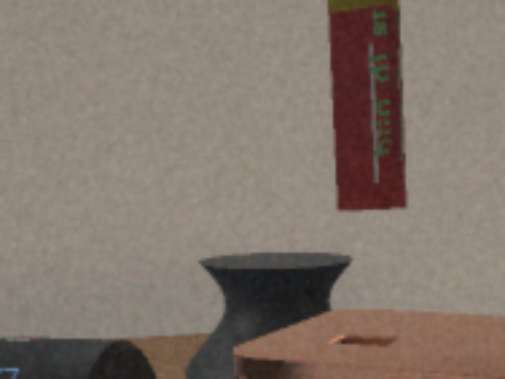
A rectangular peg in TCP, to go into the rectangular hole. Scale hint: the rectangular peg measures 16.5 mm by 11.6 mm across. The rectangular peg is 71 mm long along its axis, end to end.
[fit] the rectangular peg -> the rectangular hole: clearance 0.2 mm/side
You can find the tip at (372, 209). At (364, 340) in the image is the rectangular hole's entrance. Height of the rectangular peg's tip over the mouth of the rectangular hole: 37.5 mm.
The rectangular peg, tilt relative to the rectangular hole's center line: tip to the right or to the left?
Right
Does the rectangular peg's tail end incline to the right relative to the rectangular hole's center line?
No
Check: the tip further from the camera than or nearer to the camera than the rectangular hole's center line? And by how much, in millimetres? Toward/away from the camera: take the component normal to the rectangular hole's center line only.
Unclear from this view: somewhere between 11 mm nearer and 6 mm further. A closer look or another angle would help.
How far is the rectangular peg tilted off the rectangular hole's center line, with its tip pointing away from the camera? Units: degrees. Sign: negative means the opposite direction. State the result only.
-3
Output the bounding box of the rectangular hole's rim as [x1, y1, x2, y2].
[329, 334, 398, 346]
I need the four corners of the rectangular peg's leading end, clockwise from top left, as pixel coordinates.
(337, 211), (353, 210), (406, 208), (393, 208)
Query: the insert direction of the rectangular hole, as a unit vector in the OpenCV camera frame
[0.02, 0.98, 0.19]
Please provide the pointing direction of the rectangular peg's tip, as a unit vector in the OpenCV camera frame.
[0.05, 0.99, 0.14]
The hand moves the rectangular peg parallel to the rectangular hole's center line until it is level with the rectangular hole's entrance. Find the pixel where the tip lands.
(373, 339)
